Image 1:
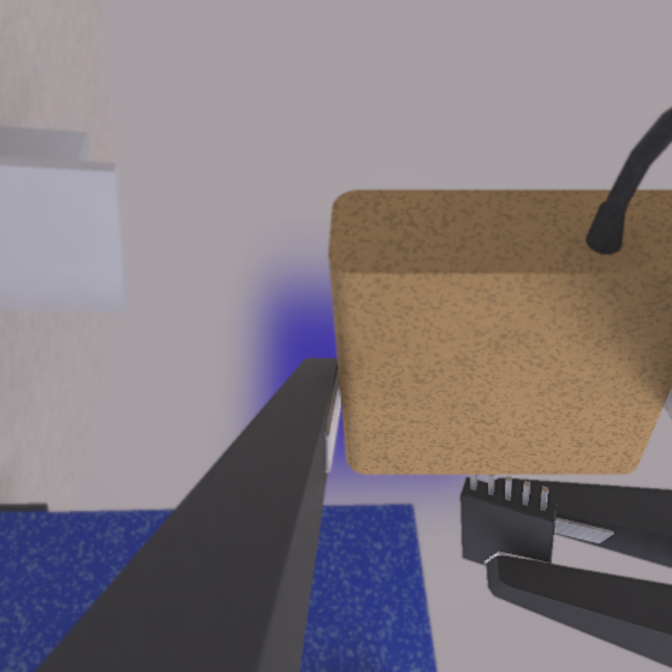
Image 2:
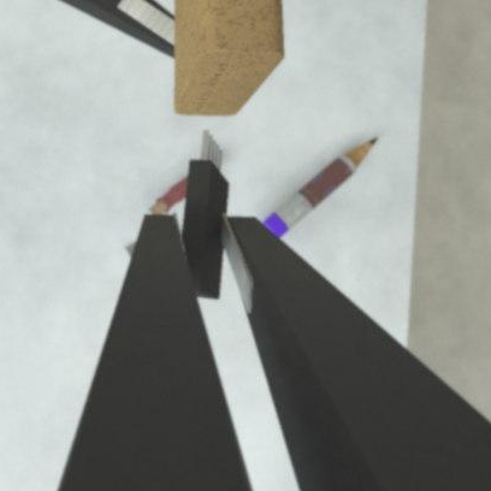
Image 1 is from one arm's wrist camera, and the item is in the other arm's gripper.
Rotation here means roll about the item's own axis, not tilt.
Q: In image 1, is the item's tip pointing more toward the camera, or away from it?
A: toward
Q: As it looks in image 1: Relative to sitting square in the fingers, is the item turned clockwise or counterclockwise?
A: clockwise
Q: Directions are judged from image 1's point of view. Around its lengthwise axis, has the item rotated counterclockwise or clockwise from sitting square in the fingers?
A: clockwise
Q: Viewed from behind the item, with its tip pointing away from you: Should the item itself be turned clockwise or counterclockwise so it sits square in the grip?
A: clockwise
